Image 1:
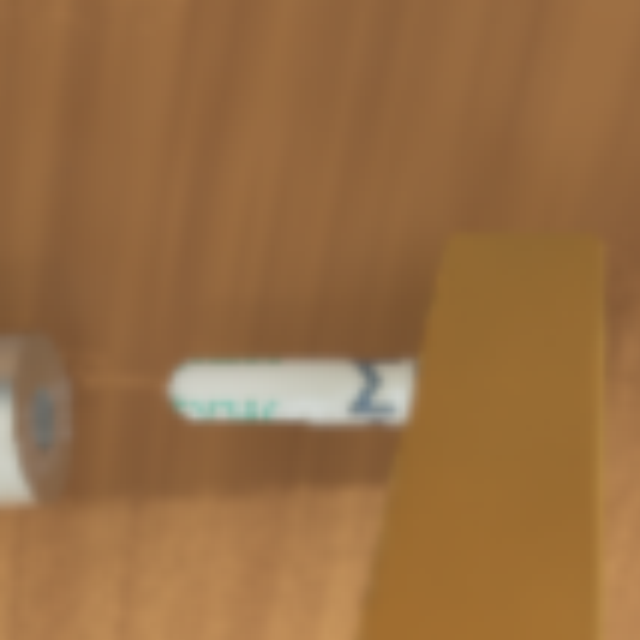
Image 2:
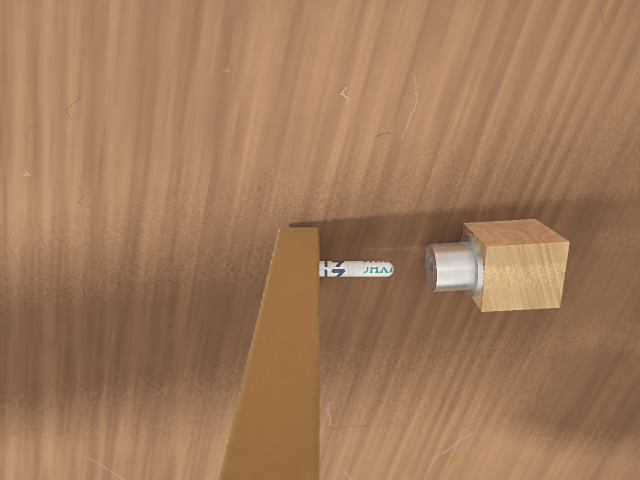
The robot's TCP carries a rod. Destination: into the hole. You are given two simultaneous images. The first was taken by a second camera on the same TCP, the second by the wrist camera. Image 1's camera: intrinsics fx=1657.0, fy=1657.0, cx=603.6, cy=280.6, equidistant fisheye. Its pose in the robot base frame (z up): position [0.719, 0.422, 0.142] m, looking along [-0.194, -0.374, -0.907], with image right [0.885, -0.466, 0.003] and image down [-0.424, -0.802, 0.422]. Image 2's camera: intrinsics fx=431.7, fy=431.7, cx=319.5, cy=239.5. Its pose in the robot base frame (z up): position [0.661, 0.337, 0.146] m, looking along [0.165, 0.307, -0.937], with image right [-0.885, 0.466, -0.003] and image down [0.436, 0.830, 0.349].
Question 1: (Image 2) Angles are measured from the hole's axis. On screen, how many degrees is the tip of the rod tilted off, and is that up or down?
3°, down

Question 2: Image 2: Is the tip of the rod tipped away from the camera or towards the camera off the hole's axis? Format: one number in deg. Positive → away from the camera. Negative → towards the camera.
+2

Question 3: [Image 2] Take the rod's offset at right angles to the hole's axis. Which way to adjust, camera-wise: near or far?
Near.

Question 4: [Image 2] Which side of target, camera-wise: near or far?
Far.
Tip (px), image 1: (172, 389)
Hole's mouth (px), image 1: (43, 419)
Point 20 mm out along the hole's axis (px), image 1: (315, 406)
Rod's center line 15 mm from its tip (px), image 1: (381, 391)
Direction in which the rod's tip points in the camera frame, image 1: [-1.00, 0.00, 0.00]
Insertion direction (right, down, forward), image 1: [-1.00, 0.06, 0.02]
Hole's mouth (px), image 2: (431, 267)
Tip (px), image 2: (393, 268)
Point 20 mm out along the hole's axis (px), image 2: (353, 272)
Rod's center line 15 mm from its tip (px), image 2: (336, 268)
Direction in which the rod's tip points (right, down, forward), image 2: [1.00, 0.00, 0.00]
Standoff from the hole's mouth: 9.3 mm
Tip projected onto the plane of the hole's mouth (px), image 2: (428, 266)
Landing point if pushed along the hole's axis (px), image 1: (49, 395)
